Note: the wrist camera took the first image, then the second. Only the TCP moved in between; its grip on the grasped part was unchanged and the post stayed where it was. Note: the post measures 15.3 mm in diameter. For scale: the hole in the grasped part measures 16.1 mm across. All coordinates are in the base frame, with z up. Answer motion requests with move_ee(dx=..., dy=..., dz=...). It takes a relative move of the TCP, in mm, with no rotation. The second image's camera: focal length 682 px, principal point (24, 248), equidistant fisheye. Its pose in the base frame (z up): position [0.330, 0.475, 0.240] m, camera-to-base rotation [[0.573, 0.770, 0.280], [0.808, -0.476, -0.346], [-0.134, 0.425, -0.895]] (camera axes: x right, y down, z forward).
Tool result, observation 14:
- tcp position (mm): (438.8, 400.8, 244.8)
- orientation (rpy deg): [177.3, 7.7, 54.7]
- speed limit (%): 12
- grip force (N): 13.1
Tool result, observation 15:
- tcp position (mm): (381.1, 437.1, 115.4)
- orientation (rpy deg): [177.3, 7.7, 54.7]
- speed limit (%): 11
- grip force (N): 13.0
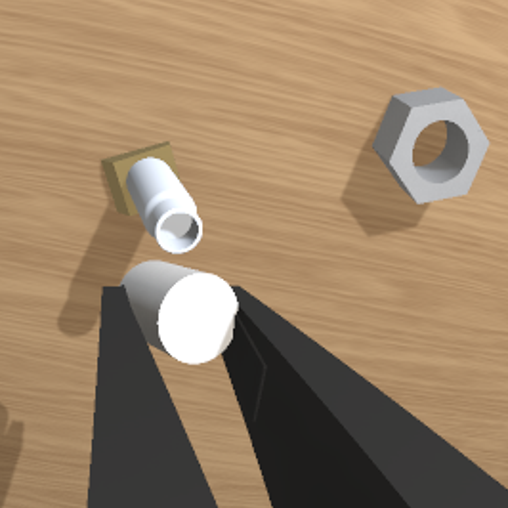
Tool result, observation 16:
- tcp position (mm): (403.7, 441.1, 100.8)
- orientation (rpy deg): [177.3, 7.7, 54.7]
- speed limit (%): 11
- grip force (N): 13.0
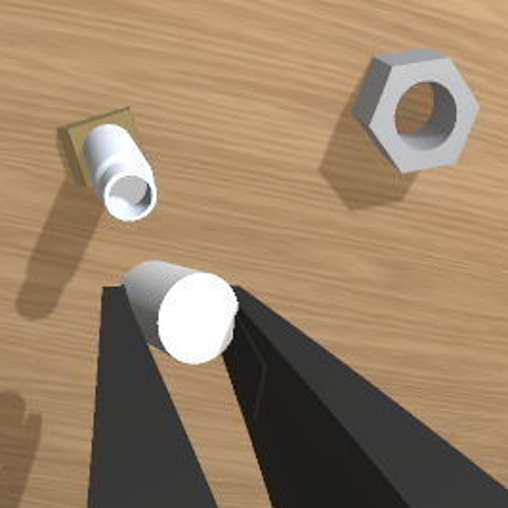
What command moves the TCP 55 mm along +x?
move_ee(dx=55.0, dy=0.0, dz=0.0)
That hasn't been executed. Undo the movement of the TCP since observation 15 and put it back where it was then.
move_ee(dx=-22.6, dy=-4.0, dz=14.6)
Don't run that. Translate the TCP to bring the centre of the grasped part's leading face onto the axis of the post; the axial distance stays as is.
move_ee(dx=-12.1, dy=7.3, dz=-0.5)
